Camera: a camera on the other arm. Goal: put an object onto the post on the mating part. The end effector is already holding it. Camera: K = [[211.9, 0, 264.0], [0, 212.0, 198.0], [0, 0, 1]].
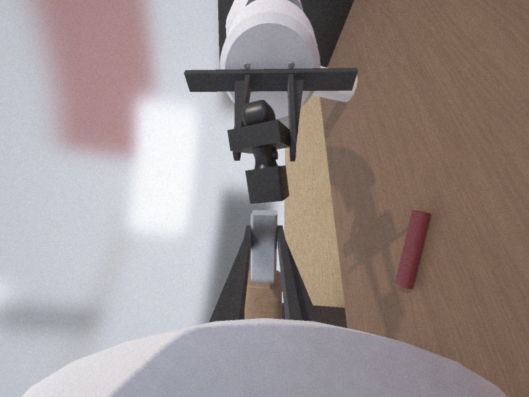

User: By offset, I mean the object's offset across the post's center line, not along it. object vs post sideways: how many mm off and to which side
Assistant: 3.2 mm, right
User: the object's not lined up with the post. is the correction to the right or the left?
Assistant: to the left
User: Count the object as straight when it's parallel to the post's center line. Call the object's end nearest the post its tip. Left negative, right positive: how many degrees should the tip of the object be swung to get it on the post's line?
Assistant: -8.4°
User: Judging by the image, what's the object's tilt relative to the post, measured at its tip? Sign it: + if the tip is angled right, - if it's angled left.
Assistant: 8.4°
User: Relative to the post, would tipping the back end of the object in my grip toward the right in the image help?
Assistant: Yes
